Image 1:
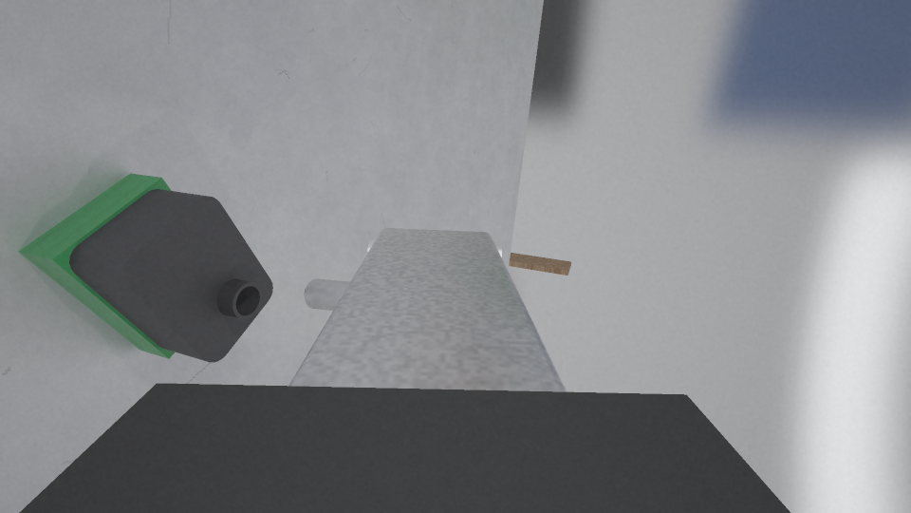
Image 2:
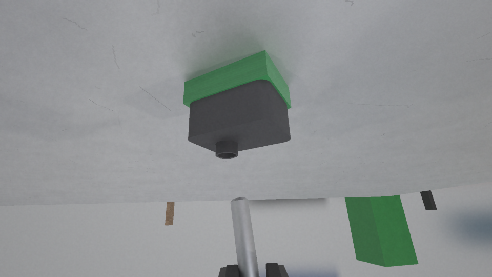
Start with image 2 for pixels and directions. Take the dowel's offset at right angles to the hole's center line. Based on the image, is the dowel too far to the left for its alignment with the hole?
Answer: No
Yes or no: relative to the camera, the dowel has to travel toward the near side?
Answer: Yes
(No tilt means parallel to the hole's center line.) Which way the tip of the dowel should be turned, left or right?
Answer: It should be turned to the right.
